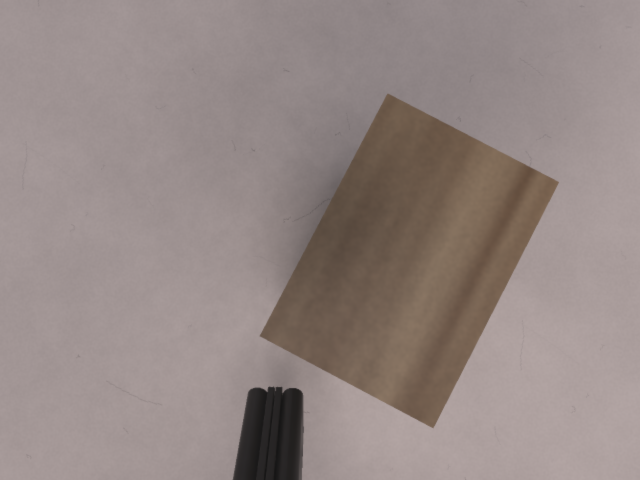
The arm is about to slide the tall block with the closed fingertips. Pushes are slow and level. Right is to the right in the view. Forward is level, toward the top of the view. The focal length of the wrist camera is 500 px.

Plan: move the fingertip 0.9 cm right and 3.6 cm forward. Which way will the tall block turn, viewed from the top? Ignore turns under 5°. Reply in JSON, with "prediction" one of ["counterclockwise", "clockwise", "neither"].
{"prediction": "clockwise"}
